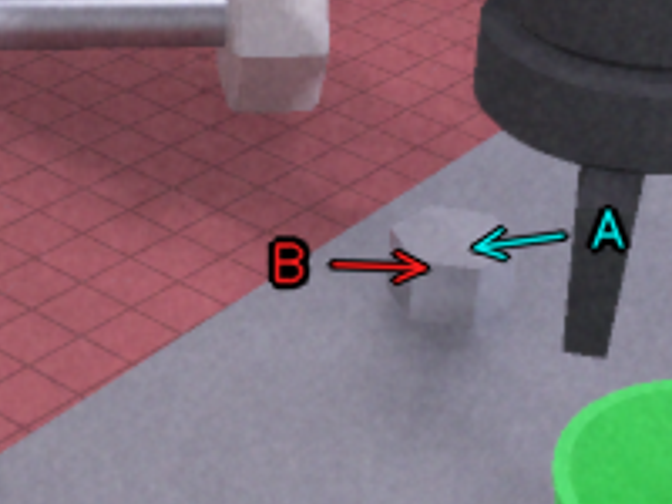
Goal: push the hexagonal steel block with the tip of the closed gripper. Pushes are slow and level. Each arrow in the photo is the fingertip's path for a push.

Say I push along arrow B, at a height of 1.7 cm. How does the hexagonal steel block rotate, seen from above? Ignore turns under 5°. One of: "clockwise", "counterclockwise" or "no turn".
counterclockwise

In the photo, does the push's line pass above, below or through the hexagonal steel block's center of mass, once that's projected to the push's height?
Below it

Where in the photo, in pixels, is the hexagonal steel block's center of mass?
(451, 266)

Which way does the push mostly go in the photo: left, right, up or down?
right

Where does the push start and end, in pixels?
From (333, 264) to (423, 268)
